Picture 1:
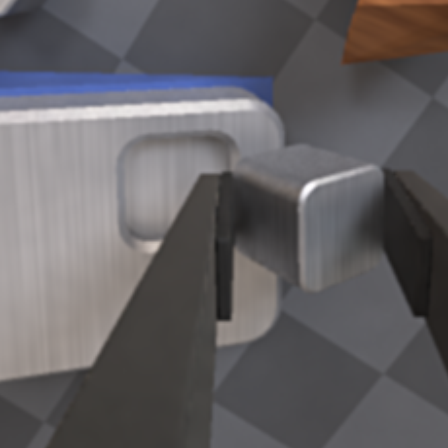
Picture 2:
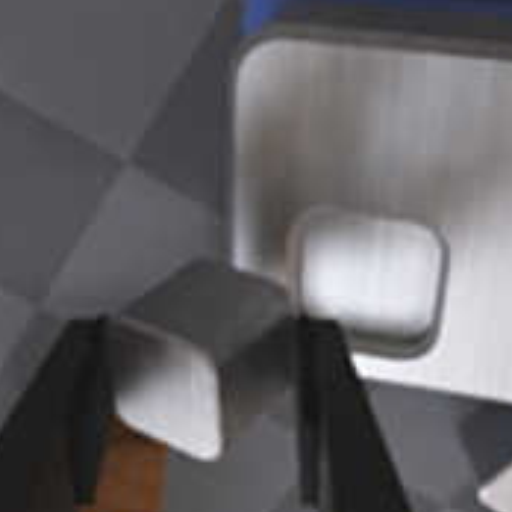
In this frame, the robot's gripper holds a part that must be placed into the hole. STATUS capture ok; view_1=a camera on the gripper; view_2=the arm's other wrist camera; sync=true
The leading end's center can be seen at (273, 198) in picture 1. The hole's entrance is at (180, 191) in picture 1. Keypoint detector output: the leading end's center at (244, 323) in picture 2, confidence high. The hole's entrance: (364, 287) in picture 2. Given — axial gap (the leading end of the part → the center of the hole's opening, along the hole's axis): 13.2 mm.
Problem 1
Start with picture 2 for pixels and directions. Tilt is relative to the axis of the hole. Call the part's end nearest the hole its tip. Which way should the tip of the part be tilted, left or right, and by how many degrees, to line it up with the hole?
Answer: Left, 18 degrees
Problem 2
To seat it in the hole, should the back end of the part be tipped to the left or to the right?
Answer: right
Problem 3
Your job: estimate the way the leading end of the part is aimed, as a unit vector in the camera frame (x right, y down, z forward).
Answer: [0.57, -0.49, 0.66]
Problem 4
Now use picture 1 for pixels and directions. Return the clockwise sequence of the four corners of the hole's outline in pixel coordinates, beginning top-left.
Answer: (123, 143), (233, 136), (232, 236), (127, 248)
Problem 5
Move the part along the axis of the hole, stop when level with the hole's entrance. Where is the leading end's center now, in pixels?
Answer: (254, 176)
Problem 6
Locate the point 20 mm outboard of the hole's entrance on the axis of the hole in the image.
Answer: (198, 230)
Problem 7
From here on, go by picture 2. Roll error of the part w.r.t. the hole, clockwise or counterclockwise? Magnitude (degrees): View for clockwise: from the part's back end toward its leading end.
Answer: Counterclockwise, 1°
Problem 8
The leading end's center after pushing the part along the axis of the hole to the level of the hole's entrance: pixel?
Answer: (266, 283)
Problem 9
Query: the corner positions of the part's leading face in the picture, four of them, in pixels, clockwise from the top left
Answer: (193, 254), (295, 289), (294, 392), (200, 354)
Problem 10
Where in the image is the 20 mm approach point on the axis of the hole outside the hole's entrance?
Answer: (340, 352)
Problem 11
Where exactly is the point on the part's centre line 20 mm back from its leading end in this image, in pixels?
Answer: (161, 389)
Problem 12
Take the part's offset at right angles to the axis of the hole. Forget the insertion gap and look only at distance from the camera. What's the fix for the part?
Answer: Move it toward the camera.
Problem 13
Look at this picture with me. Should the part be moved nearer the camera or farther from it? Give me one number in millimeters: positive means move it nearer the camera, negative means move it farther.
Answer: +7 mm
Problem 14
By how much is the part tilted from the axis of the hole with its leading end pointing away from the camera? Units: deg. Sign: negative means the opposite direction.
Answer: -9
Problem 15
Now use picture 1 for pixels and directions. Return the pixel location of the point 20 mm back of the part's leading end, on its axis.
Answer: (344, 228)
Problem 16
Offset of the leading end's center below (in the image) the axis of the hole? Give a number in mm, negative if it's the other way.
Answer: -2
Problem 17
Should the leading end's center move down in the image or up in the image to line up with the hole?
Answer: Down
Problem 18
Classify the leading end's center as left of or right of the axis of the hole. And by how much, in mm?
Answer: Right, 16 mm
